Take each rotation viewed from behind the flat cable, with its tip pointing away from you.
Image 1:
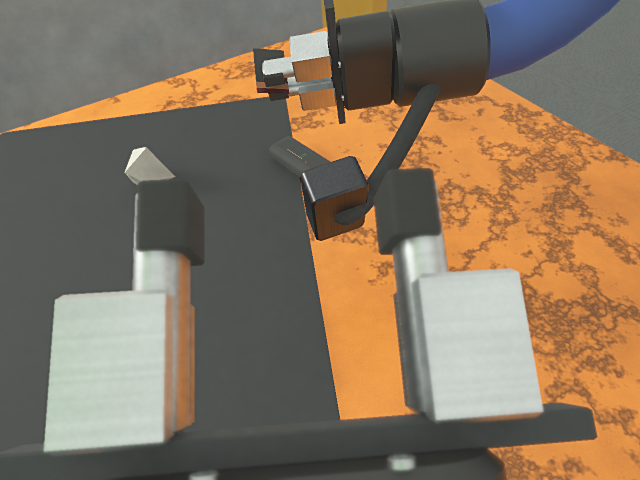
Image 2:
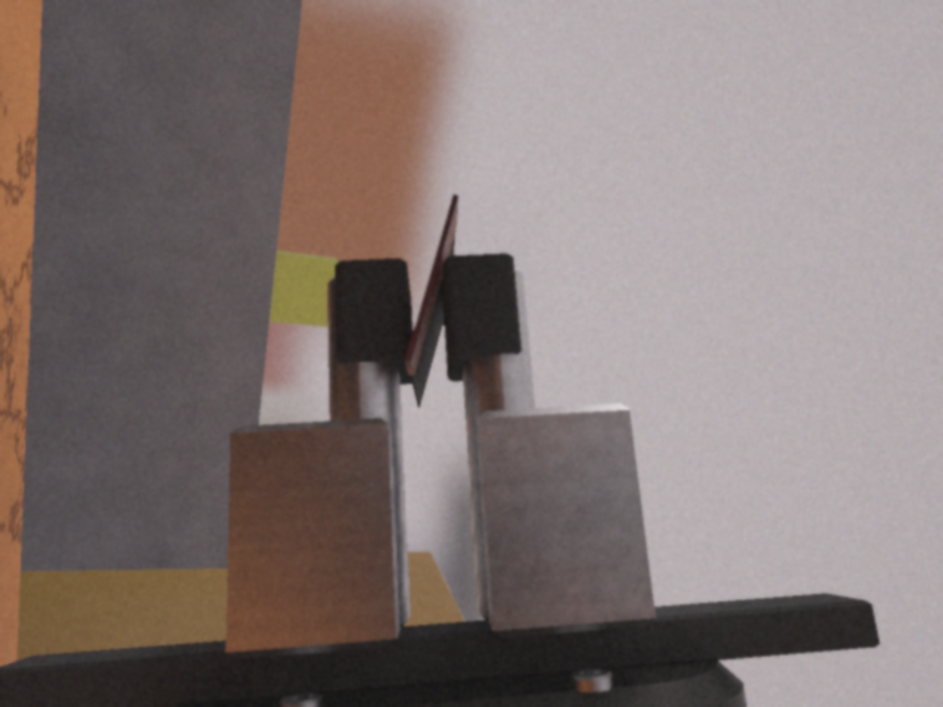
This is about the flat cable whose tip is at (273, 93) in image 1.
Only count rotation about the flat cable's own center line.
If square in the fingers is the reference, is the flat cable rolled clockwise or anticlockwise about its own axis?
anticlockwise
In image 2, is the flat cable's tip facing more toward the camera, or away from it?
toward
